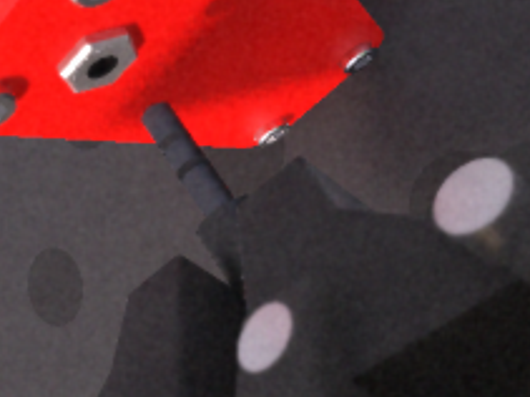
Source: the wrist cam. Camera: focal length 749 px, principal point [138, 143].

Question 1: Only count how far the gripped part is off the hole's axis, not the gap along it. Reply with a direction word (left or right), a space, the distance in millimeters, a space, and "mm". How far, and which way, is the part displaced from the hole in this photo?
right 2.4 mm

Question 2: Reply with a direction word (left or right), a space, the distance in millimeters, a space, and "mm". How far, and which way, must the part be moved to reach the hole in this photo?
left 2.4 mm

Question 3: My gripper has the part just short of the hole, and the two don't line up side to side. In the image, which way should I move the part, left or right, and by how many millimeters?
Left, 2.4 mm

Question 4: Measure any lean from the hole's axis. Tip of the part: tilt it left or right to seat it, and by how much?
Right by 3°
